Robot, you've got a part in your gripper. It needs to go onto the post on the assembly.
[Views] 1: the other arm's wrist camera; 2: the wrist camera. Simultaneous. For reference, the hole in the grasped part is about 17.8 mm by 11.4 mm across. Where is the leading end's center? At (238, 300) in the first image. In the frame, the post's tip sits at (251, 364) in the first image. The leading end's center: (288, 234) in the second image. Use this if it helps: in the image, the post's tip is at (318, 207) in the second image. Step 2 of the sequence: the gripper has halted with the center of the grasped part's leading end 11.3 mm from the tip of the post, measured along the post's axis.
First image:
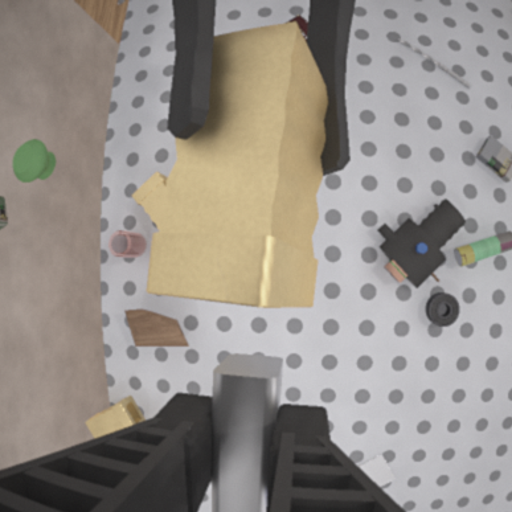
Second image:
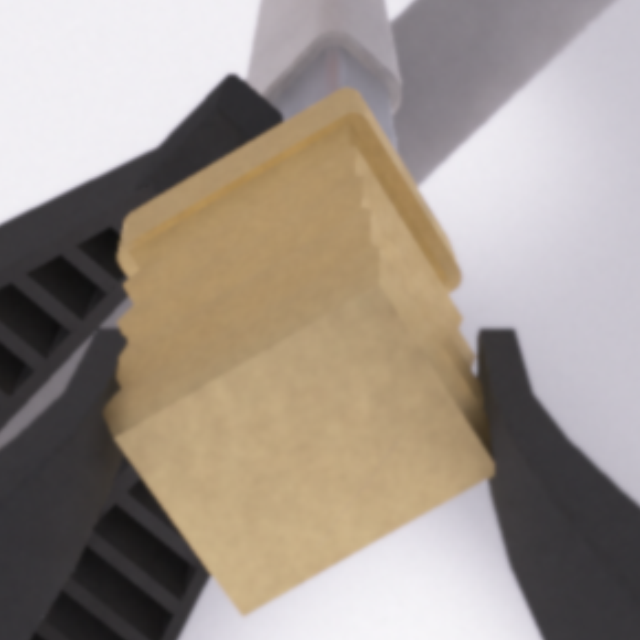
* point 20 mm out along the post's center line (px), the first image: (258, 252)
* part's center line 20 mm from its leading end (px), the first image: (251, 189)
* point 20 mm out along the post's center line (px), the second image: (317, 273)
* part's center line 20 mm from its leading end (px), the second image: (295, 310)
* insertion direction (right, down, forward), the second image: [-0.03, -0.26, 0.96]
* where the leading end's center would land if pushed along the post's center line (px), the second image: (290, 198)
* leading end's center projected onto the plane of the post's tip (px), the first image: (235, 364)
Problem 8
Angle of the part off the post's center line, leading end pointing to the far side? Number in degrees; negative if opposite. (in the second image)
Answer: 0
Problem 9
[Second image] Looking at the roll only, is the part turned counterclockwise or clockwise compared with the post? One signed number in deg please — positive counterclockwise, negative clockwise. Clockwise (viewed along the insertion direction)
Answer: -16
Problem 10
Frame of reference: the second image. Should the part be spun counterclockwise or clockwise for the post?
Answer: Counterclockwise
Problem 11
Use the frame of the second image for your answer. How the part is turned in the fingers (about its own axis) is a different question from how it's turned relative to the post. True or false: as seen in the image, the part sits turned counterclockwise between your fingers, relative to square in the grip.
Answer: True
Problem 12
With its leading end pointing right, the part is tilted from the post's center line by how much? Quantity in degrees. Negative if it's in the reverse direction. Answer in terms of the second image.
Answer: -3
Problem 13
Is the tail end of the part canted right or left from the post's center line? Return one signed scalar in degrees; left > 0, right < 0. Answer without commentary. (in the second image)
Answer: -3
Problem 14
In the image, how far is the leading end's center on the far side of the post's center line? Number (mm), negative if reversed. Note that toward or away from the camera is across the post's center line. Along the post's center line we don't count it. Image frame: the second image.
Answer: -0.9
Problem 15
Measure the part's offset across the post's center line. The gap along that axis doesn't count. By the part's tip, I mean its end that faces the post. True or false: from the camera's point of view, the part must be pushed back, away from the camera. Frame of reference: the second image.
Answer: True
